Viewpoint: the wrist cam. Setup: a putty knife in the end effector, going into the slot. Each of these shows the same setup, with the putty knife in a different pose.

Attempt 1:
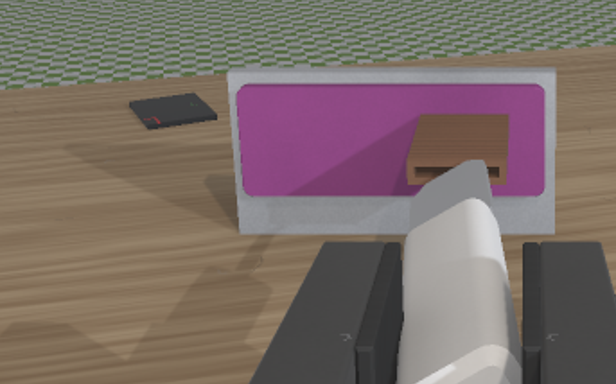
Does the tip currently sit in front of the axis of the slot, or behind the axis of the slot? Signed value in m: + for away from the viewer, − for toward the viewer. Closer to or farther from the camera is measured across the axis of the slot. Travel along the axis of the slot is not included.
-0.0003
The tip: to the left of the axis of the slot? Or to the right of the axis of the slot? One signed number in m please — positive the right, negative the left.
-0.0019
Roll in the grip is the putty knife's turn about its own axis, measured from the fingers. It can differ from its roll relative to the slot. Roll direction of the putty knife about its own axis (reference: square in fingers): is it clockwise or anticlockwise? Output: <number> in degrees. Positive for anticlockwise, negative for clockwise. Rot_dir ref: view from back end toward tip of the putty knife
29
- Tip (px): (447, 173)
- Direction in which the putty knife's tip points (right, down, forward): [-0.09, -0.21, 0.97]

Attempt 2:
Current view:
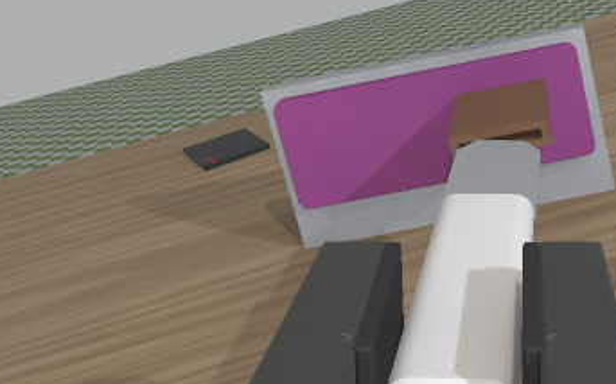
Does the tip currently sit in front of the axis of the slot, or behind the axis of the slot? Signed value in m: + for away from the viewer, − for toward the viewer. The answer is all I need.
0.0000
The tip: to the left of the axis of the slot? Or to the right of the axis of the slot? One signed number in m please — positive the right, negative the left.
0.0003
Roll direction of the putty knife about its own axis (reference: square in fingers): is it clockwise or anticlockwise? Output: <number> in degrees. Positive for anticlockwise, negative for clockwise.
0
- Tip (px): (501, 142)
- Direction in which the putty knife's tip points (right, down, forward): [0.04, -0.30, 0.95]
